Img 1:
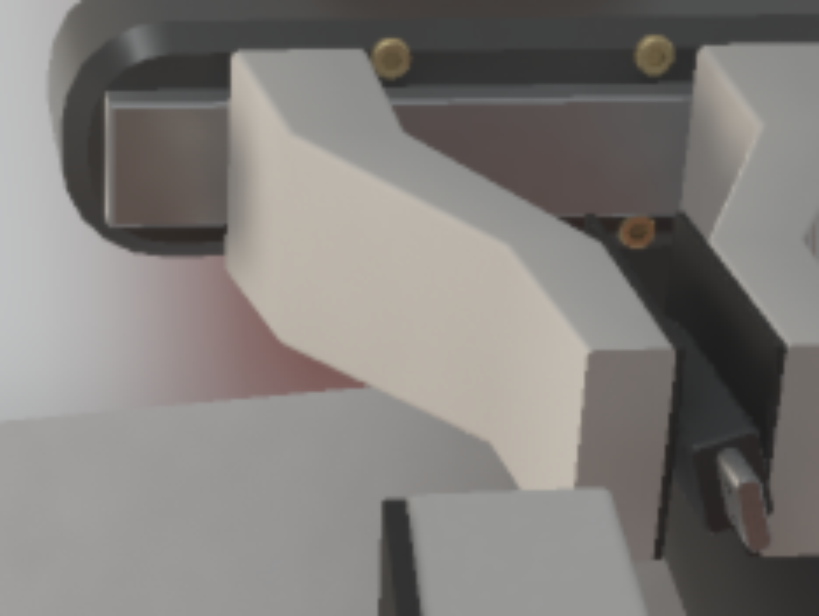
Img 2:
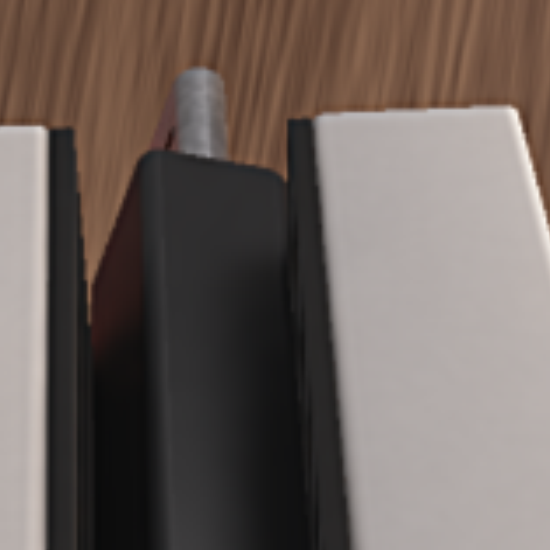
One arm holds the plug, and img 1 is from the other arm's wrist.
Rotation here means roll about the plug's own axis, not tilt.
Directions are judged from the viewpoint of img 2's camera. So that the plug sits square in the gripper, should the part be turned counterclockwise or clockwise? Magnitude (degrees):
Counterclockwise, 17°
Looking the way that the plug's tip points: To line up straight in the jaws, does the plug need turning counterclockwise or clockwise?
Counterclockwise
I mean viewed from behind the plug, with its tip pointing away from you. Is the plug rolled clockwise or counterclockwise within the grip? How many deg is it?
Clockwise, 17°
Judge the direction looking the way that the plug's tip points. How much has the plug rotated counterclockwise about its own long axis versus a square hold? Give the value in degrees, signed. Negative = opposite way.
-17
